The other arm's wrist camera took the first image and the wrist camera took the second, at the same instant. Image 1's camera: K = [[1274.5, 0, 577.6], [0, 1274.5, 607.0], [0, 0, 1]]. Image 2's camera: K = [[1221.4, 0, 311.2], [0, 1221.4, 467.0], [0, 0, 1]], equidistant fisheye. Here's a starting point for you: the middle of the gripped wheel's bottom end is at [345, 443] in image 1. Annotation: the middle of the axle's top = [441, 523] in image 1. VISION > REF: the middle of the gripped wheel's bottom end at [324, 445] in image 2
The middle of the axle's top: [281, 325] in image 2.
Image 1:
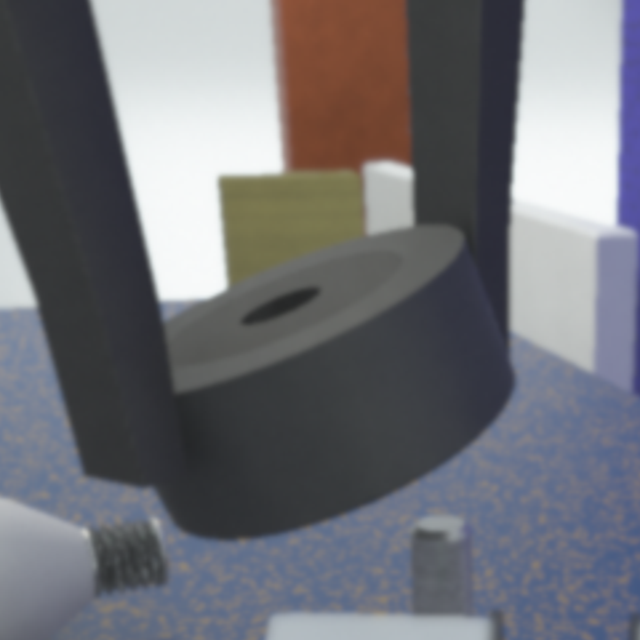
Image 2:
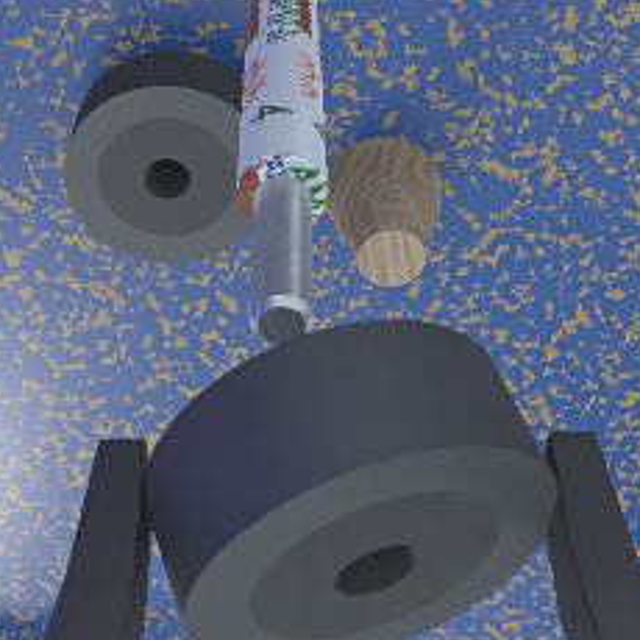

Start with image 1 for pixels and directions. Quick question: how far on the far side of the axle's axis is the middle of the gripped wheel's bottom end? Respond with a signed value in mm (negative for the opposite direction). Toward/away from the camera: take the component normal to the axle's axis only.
4.8

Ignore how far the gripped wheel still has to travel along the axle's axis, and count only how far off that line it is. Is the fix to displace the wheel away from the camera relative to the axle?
No

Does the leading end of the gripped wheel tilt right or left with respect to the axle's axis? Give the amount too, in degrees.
Right, 21 degrees

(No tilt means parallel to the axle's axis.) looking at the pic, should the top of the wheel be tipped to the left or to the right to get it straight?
right

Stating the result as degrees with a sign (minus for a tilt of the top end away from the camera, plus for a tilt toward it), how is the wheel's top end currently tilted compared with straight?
+5°

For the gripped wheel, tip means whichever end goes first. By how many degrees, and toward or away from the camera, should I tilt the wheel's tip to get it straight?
5 degrees, toward the camera.
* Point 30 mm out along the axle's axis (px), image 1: [435, 294]
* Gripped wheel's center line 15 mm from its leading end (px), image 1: [296, 339]
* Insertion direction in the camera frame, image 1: [-0.02, 0.92, 0.40]
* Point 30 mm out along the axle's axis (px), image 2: [281, 493]
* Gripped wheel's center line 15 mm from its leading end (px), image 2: [363, 540]
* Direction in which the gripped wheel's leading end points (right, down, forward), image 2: [-0.32, -0.79, 0.52]
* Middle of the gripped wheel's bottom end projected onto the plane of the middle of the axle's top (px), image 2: [322, 394]
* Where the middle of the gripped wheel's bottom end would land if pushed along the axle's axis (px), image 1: [349, 513]

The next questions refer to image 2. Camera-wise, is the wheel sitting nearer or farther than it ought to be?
farther

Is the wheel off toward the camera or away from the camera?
away from the camera
